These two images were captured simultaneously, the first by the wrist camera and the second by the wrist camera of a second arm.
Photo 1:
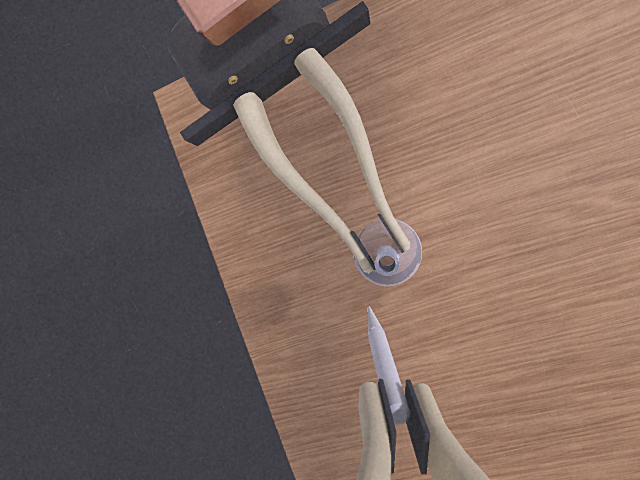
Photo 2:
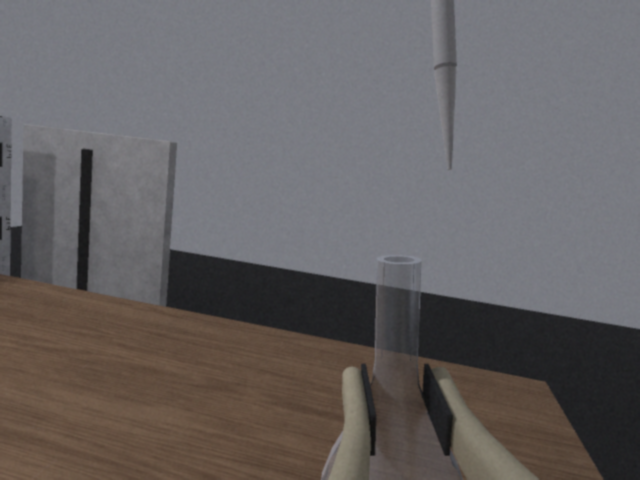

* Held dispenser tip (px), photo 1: (369, 307)
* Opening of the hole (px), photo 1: (386, 263)
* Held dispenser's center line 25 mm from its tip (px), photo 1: (376, 333)
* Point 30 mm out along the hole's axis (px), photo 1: (386, 271)
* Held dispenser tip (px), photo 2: (449, 169)
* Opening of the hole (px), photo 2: (399, 259)
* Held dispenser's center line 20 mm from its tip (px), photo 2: (446, 92)
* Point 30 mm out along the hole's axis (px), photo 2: (402, 134)
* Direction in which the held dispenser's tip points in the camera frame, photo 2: [0.03, 1.00, -0.04]
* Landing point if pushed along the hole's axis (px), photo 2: (445, 251)
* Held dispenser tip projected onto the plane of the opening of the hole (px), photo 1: (371, 298)
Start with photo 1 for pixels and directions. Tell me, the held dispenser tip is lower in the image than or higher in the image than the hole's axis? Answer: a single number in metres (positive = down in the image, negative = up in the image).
0.015
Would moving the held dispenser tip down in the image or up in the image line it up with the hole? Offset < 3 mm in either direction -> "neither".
Up
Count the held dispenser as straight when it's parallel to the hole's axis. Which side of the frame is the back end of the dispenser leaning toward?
Right
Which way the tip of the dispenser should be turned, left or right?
It should be turned to the right.
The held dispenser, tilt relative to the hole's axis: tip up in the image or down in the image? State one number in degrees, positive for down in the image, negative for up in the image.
-9.1
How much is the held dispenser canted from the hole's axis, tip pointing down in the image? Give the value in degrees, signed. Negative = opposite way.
-9.1
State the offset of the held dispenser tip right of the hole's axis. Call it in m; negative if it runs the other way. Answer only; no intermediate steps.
-0.007
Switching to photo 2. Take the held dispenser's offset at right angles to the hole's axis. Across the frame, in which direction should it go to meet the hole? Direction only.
left
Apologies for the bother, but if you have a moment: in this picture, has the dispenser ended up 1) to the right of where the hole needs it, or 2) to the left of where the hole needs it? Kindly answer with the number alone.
1
